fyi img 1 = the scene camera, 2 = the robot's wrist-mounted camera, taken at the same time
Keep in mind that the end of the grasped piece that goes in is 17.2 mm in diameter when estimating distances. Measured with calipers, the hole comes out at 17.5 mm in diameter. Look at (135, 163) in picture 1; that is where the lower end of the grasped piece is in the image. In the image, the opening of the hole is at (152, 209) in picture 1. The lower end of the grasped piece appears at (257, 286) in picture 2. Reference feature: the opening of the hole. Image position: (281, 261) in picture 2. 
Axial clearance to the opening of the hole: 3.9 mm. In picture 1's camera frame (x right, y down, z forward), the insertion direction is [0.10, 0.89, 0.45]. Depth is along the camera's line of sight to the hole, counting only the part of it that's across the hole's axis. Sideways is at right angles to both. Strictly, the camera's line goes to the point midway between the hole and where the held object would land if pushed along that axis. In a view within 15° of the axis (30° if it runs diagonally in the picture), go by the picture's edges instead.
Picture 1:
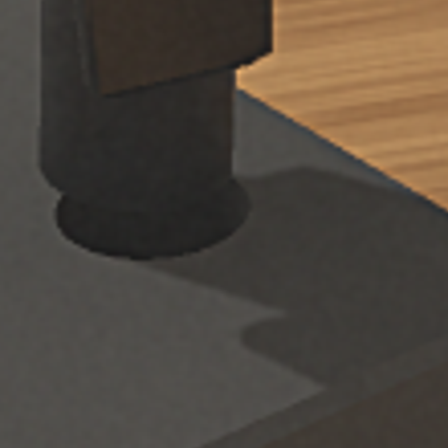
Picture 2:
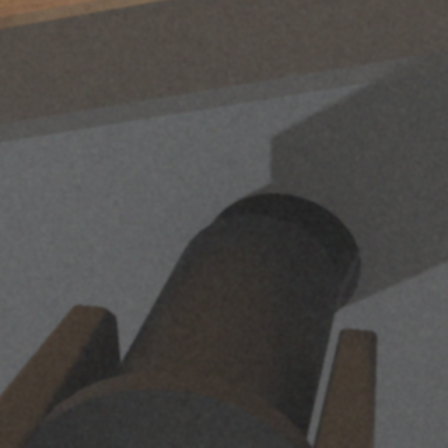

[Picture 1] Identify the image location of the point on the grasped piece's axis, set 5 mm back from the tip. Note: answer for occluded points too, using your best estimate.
(136, 114)

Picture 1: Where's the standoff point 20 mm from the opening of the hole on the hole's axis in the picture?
(136, 11)

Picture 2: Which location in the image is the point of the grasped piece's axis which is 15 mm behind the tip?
(224, 373)

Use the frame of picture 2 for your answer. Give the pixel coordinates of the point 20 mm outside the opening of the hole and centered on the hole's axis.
(236, 389)

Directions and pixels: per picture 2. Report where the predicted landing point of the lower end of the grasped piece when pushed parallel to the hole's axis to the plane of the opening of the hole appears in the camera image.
(265, 265)

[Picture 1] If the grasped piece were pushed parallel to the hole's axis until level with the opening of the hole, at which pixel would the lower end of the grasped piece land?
(138, 201)

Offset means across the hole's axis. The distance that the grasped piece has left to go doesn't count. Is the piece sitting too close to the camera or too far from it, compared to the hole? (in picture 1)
Too far

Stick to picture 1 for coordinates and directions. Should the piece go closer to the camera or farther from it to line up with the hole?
Closer

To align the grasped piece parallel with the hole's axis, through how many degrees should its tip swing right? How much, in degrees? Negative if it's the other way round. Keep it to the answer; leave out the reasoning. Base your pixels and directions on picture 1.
5

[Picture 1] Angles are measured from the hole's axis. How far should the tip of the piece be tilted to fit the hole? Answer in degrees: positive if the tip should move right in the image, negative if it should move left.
+5°
